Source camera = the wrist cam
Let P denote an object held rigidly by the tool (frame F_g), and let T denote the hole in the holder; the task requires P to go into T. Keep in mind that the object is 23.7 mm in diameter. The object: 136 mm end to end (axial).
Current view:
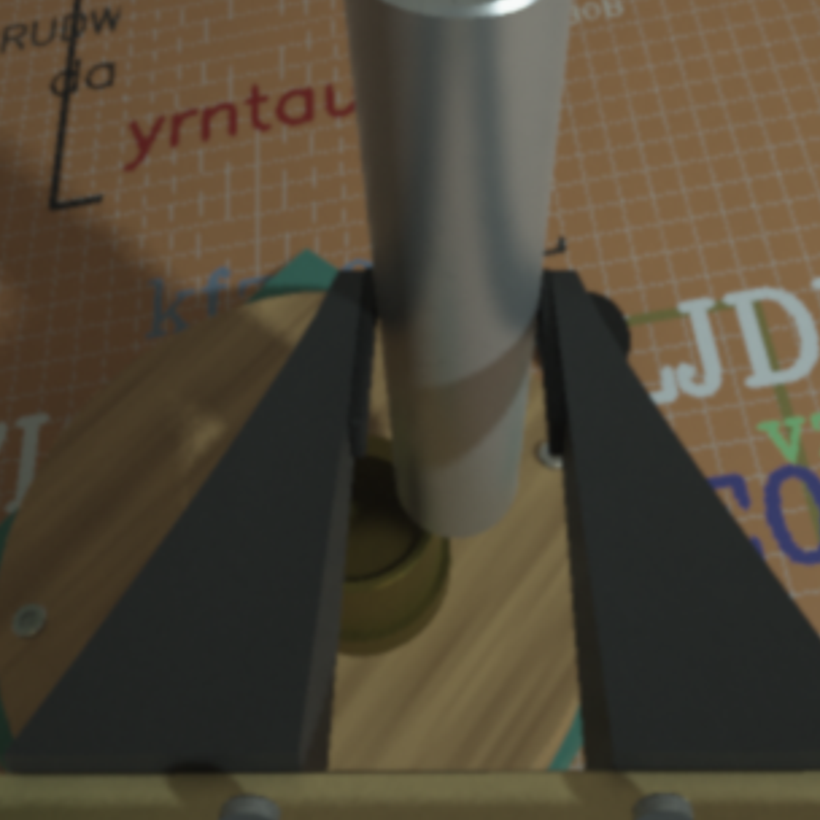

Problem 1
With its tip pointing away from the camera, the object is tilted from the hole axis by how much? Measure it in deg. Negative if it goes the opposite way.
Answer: 5
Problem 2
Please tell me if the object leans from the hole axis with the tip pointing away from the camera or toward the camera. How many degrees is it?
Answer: 5° away
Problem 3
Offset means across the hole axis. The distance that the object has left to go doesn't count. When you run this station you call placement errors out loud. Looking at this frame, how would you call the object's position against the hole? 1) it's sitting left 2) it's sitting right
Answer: 2
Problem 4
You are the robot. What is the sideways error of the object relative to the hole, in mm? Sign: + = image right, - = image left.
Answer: +20.2 mm
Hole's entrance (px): [356, 508]
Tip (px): [457, 476]
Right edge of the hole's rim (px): [419, 500]
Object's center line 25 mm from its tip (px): [457, 420]
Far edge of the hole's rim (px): [352, 450]
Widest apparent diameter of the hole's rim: 129 px
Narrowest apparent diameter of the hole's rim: 118 px
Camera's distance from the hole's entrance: 22.7 cm
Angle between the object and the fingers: 75°
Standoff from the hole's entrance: 8.5 mm
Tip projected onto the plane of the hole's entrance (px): [457, 496]
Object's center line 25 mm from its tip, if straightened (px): [455, 409]
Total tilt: 5°
